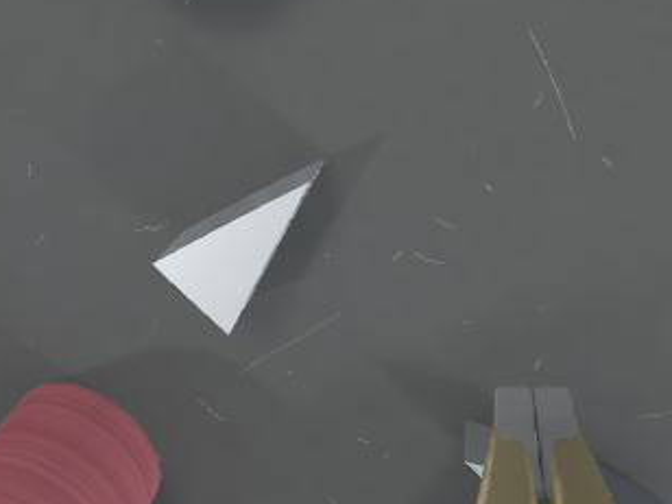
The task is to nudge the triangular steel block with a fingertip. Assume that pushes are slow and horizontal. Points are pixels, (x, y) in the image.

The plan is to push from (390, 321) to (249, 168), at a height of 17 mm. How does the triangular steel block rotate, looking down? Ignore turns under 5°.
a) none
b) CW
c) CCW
c
